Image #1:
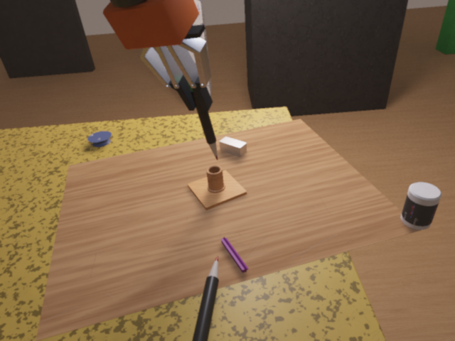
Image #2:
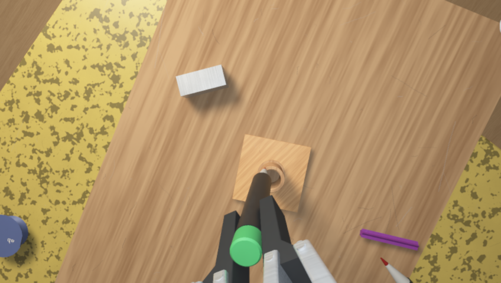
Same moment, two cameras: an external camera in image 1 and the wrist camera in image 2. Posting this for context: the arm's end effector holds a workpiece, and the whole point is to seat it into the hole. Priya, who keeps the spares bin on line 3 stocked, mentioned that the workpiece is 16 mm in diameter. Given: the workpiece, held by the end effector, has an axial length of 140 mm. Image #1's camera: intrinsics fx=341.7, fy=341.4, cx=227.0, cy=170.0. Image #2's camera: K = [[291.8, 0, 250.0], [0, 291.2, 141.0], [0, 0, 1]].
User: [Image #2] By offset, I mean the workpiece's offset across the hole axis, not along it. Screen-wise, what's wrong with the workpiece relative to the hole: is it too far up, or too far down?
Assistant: It's too far up on the screen.

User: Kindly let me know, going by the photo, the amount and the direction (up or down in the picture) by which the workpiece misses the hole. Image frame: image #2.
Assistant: Up, 12 mm

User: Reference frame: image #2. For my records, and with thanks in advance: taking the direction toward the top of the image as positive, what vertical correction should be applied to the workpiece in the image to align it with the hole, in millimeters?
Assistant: -12 mm

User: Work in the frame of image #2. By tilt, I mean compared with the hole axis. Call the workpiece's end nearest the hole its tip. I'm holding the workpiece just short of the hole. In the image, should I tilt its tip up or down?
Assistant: Down

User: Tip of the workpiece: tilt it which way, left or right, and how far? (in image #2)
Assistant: 3° to the left

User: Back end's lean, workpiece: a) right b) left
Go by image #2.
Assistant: b

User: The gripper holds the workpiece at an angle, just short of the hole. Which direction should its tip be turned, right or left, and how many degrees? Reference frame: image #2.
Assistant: Left, 3 degrees

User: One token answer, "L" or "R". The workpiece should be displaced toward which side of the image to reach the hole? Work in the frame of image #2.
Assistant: R
